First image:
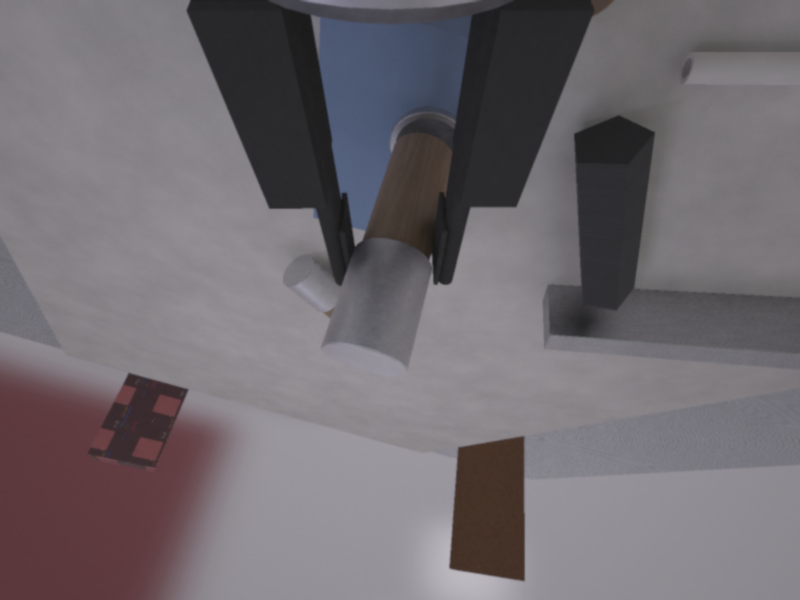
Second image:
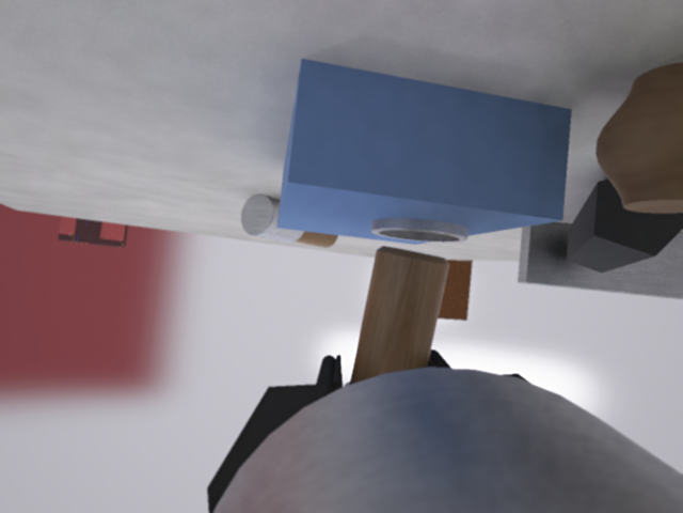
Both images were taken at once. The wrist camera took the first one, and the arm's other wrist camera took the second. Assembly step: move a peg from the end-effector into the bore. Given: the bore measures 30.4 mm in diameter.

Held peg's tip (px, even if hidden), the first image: x=424, y=154
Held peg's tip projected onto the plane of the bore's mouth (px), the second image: x=415, y=235

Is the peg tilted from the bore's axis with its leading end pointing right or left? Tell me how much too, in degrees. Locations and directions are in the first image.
Right, 5°
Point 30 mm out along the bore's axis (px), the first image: x=420, y=196
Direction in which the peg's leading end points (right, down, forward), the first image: [0.24, -0.88, 0.40]
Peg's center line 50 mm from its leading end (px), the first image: x=396, y=249
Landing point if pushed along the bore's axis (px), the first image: x=425, y=145
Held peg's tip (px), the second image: x=413, y=251
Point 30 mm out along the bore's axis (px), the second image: x=410, y=316
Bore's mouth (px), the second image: x=418, y=236
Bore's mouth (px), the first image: x=428, y=148

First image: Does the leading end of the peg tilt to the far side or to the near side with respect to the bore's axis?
Near side

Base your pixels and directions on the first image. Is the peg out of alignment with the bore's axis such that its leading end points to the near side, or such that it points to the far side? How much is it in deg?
Near side, 7°

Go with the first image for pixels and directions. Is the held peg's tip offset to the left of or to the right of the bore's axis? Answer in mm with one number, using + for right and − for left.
-1.6

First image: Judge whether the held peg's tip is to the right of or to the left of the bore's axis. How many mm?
Left, 1.6 mm
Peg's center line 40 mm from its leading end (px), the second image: x=391, y=355

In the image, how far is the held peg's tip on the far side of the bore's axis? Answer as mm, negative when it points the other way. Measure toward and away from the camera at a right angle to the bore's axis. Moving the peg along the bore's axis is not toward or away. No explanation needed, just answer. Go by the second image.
-1.9
